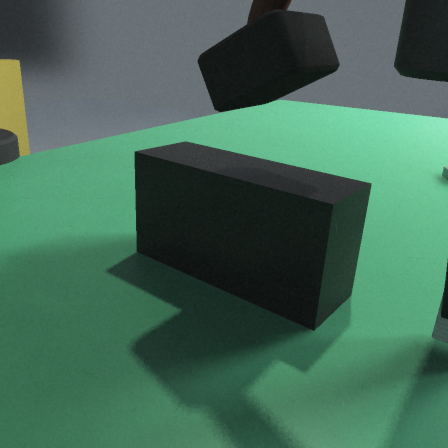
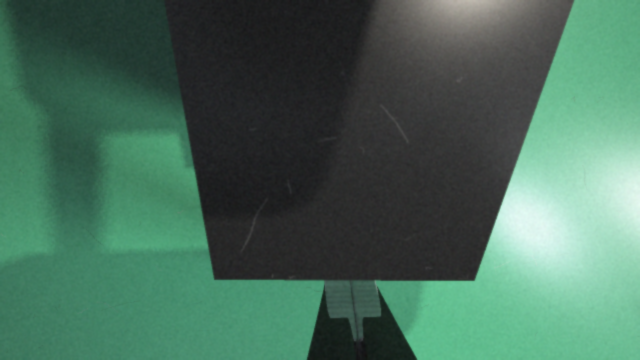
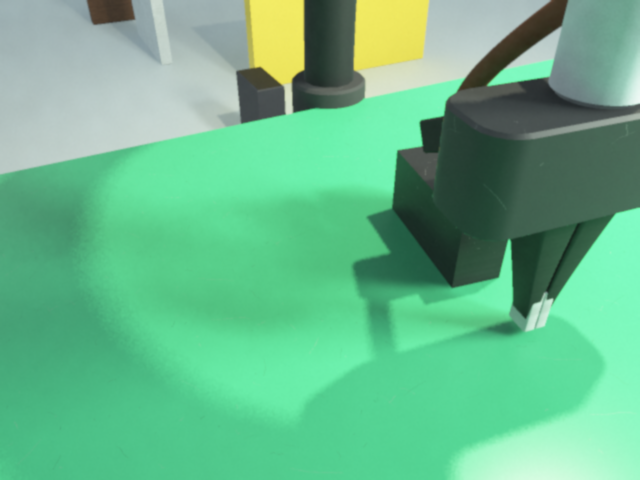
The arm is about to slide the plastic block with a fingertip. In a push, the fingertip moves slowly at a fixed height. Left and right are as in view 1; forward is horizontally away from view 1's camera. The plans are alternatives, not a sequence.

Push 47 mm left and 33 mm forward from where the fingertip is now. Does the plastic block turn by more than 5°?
No

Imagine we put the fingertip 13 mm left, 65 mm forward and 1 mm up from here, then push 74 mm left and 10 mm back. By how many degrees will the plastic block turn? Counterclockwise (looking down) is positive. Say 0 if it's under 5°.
-23

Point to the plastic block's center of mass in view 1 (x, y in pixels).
(240, 221)

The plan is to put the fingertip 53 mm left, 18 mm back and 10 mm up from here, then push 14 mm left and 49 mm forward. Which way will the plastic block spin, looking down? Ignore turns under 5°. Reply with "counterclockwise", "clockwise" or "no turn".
counterclockwise

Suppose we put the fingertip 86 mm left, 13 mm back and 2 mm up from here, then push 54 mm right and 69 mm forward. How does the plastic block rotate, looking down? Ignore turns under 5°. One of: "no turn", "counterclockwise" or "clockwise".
counterclockwise

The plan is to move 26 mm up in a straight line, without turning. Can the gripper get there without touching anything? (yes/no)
yes
